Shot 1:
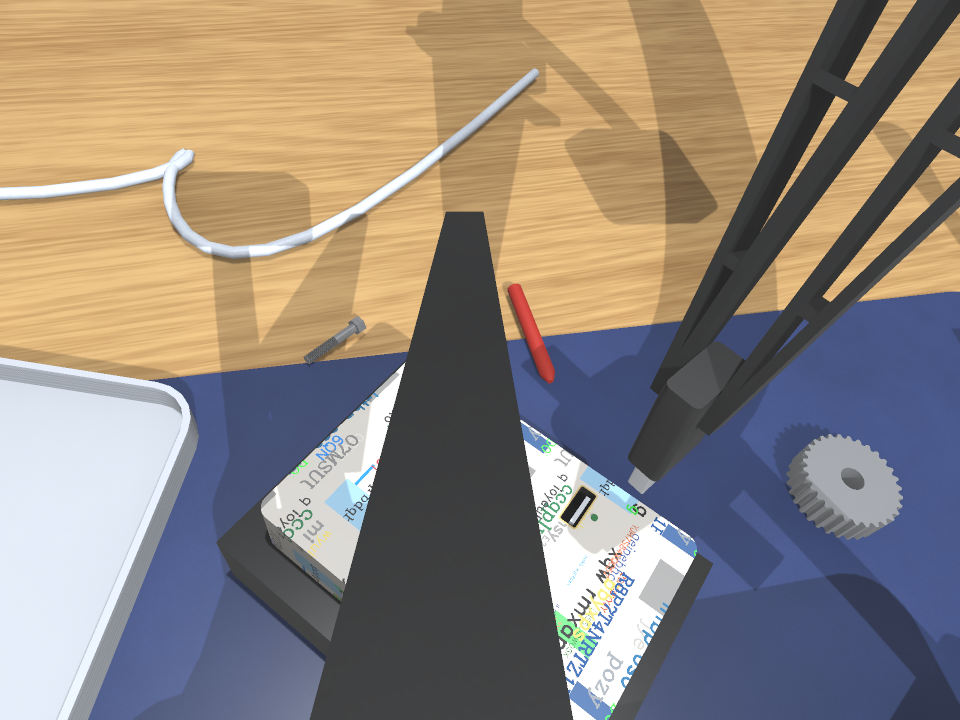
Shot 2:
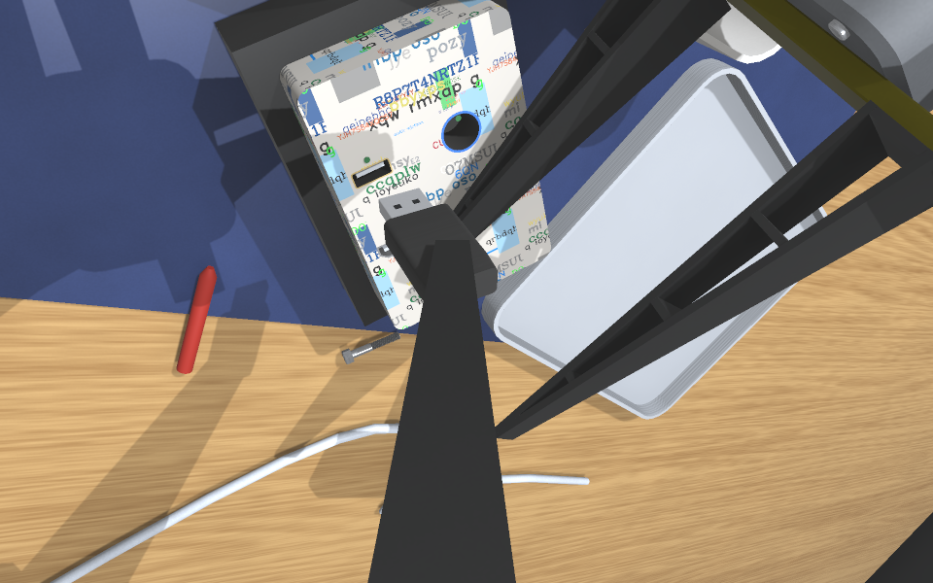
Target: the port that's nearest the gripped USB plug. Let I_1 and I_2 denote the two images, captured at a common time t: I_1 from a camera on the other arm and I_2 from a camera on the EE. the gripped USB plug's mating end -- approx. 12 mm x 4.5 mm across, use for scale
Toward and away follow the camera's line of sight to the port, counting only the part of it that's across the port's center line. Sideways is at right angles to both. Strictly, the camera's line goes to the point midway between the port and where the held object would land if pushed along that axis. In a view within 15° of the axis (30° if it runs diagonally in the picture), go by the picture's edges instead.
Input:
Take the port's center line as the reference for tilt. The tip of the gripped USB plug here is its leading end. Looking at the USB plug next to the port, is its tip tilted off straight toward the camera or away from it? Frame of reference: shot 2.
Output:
Its tip is tilted off toward the camera.
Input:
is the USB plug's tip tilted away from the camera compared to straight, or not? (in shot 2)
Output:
no
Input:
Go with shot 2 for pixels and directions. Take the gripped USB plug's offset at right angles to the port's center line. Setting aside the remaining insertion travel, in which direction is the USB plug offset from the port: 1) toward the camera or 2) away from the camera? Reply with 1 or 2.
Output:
1
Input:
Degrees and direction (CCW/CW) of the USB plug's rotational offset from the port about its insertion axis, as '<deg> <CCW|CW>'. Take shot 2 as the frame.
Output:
12 CW
